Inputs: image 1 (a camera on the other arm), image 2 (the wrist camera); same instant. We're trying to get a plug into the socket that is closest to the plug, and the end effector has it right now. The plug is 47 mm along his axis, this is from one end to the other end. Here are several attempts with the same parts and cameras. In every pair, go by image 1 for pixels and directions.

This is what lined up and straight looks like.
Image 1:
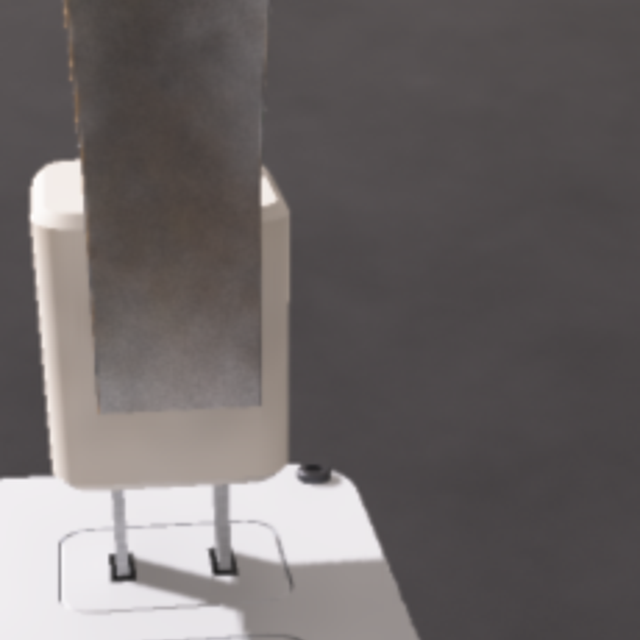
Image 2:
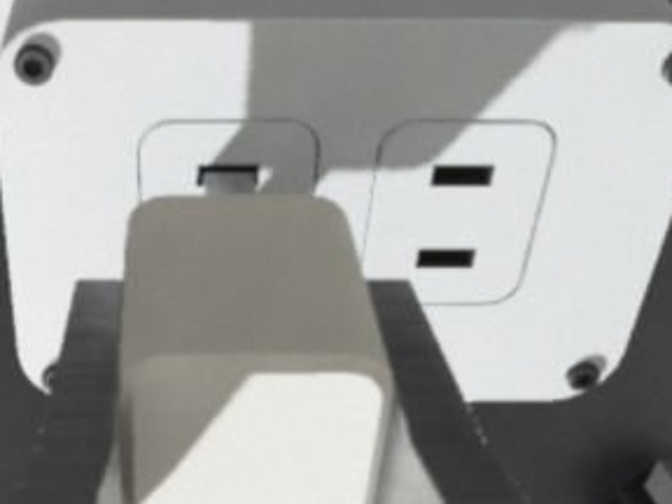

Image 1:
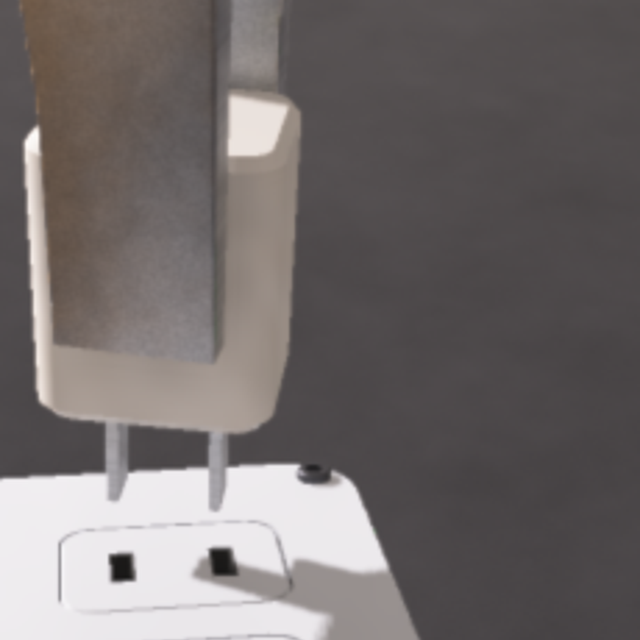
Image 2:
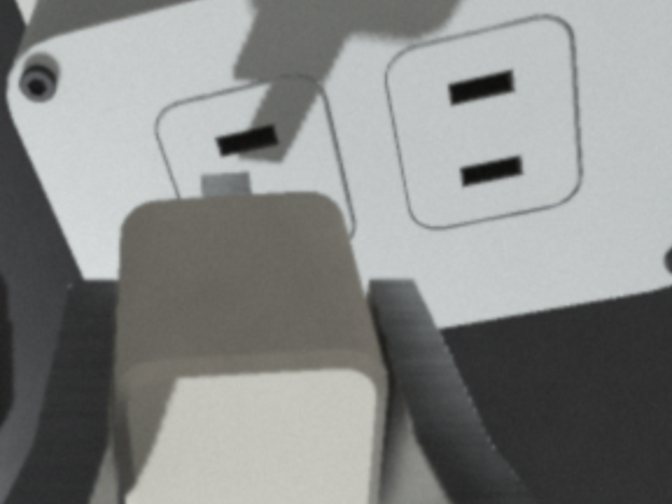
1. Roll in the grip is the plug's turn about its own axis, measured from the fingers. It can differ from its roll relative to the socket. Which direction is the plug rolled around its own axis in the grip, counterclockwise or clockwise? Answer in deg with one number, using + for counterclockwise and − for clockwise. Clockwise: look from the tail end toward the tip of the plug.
4
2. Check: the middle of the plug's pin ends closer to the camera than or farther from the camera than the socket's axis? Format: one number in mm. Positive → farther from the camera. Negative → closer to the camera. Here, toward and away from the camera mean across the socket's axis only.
4
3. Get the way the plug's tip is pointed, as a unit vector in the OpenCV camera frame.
[-0.05, 0.80, 0.60]

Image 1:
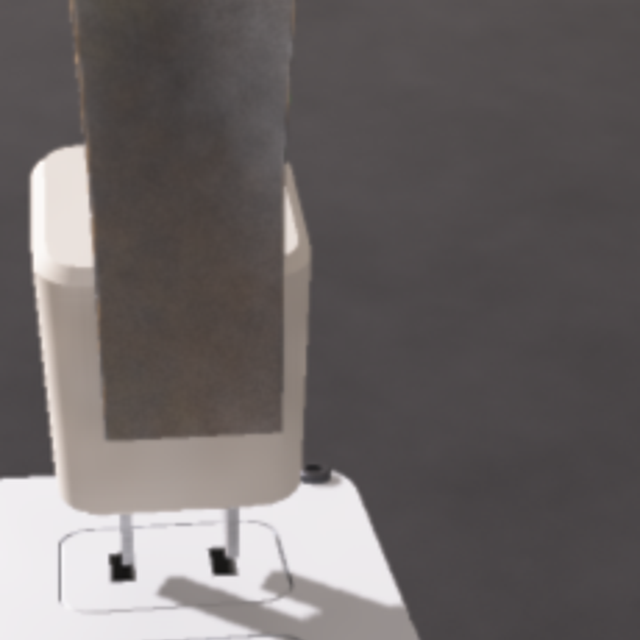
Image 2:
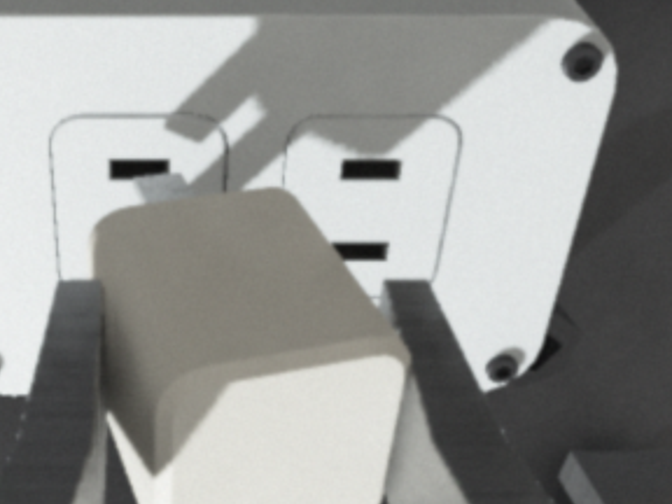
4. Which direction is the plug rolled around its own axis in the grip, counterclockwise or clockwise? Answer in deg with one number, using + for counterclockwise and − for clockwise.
-1
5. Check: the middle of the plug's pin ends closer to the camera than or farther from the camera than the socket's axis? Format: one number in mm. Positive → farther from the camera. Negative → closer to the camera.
-2
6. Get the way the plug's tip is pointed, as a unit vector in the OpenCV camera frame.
[-0.03, 0.68, 0.73]

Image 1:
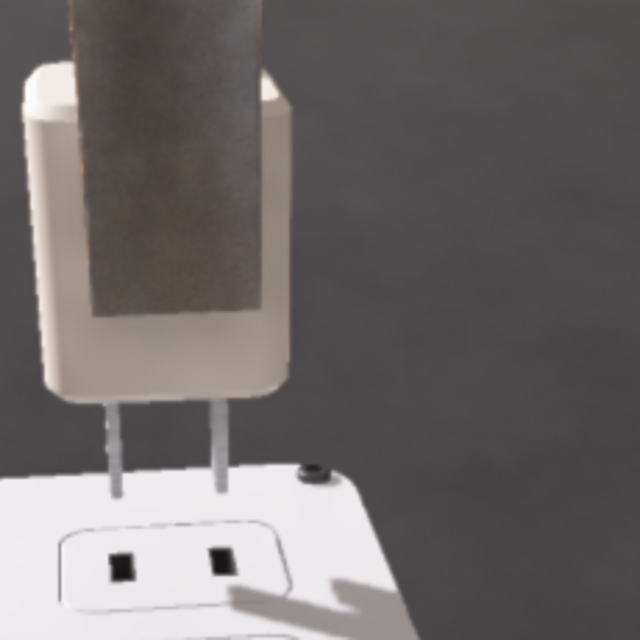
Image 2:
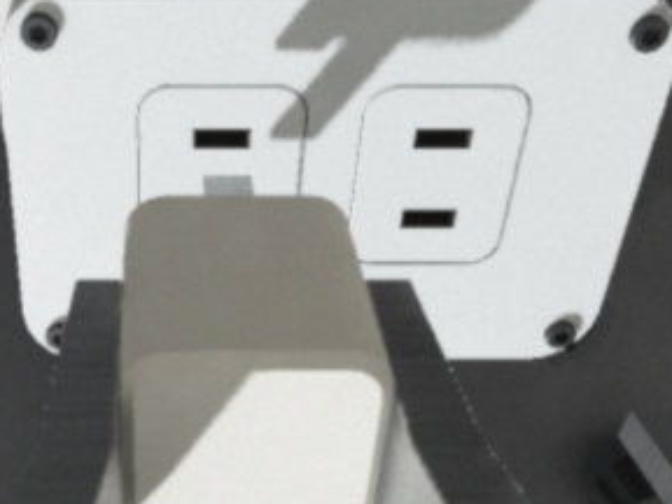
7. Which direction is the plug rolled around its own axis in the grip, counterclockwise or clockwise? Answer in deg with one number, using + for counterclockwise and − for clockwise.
0
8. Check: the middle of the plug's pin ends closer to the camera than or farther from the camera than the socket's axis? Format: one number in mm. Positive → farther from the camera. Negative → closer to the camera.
0
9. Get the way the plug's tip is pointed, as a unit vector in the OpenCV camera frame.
[-0.01, 0.85, 0.53]
